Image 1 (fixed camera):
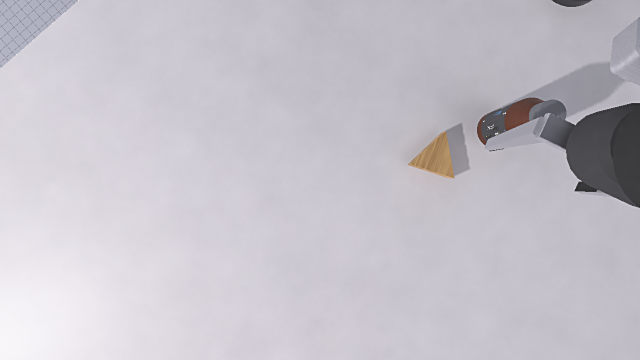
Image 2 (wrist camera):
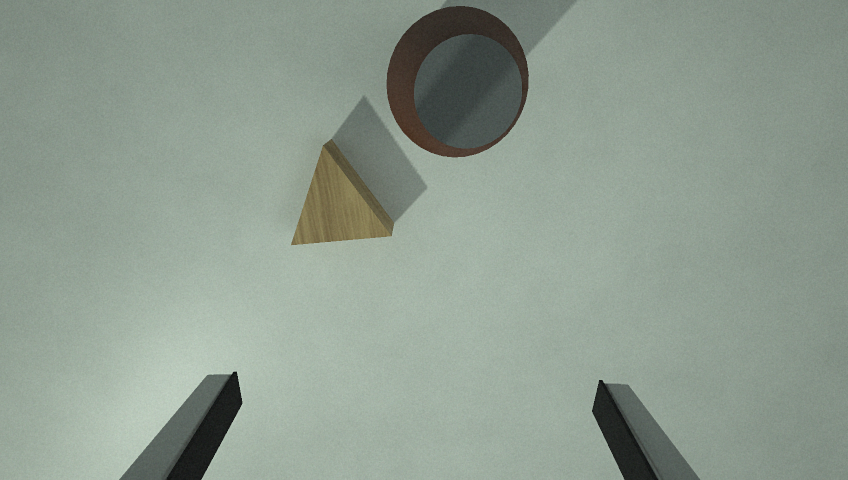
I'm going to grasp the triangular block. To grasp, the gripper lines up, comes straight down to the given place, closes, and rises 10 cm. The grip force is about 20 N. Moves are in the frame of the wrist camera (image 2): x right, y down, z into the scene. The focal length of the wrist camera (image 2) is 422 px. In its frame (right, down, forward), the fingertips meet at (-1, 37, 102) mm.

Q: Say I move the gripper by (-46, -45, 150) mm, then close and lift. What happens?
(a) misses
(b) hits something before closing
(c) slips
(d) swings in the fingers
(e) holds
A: e

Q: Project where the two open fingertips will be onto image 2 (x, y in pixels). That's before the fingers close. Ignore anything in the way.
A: (272, 223) and (416, 227)
